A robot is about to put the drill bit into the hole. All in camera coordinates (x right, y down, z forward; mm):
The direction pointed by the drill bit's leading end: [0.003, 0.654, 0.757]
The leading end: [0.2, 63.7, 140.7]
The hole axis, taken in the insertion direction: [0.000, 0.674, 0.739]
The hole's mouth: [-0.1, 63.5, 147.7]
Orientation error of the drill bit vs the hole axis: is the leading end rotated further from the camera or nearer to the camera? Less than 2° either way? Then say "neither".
neither

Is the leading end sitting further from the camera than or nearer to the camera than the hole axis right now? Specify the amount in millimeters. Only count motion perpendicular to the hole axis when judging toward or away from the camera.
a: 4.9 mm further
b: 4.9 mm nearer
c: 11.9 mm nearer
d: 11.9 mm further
b

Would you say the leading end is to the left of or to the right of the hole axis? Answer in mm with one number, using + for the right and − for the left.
0.3

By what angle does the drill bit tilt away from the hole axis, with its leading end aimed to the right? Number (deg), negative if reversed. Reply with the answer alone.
0
